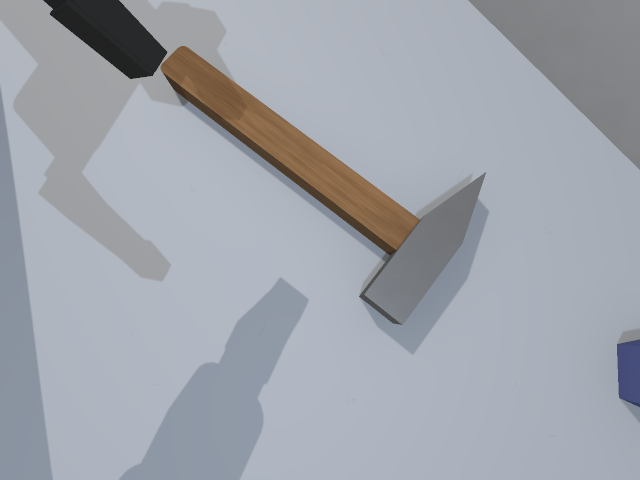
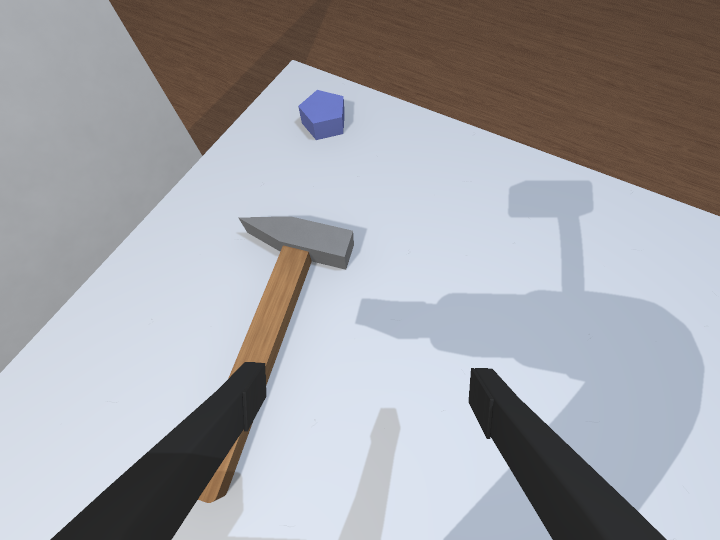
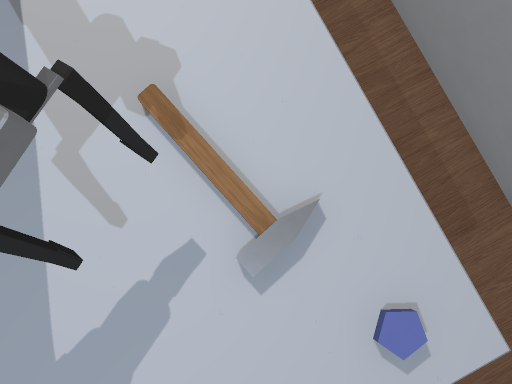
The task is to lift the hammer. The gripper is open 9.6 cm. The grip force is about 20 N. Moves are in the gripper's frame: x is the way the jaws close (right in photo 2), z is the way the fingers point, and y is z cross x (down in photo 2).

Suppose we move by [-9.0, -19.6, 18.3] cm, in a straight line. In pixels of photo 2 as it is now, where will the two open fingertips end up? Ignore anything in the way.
[218, 73] and [325, 73]

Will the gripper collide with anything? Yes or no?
No

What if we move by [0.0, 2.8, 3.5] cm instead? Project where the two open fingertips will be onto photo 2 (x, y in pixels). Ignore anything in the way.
[285, 393] and [449, 398]

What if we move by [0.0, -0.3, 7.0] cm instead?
[296, 323] and [440, 326]

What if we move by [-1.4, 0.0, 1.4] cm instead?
[246, 365] and [433, 370]

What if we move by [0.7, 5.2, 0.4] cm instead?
[284, 468] and [473, 475]
